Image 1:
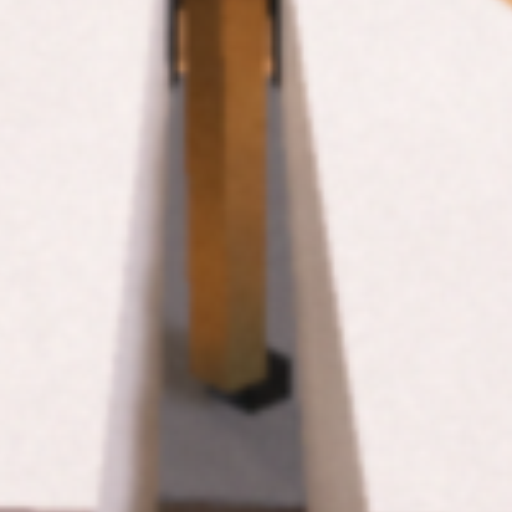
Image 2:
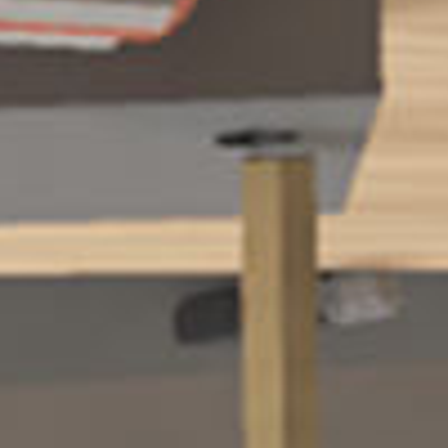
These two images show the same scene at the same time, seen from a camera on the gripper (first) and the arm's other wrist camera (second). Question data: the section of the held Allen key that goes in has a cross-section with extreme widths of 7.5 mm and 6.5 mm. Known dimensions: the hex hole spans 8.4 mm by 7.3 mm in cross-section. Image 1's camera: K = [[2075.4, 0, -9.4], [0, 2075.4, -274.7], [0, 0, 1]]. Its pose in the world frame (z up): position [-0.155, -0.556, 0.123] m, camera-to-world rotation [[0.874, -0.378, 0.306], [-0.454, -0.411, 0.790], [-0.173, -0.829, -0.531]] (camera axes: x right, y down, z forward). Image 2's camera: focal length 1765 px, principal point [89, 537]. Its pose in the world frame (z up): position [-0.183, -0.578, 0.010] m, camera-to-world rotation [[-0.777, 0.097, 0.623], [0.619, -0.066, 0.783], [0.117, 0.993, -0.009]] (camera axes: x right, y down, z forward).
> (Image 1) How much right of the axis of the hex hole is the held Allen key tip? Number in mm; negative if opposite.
-1.9
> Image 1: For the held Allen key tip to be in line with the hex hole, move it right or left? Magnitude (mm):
right, 1.9 mm
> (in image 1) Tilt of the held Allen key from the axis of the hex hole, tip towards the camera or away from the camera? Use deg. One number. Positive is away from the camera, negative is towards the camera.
-8
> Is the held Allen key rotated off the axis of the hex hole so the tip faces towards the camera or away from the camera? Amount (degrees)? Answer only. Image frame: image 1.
towards, 8°
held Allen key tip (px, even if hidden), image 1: [228, 365]
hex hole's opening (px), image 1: [250, 376]
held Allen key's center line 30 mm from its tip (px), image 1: [224, 80]
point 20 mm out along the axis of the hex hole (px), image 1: [248, 215]
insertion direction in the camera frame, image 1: [0.07, 0.83, 0.55]
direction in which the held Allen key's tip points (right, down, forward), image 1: [0.06, 0.90, 0.43]
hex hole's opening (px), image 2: [256, 139]
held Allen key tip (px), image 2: [278, 156]
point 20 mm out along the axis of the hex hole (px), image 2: [260, 367]
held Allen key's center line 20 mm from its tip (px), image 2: [281, 385]
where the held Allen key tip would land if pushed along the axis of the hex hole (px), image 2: [278, 137]
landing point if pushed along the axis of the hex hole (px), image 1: [228, 377]
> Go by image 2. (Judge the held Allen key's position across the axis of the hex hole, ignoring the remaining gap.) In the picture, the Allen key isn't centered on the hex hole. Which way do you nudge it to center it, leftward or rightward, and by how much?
Leftward, 1.9 mm
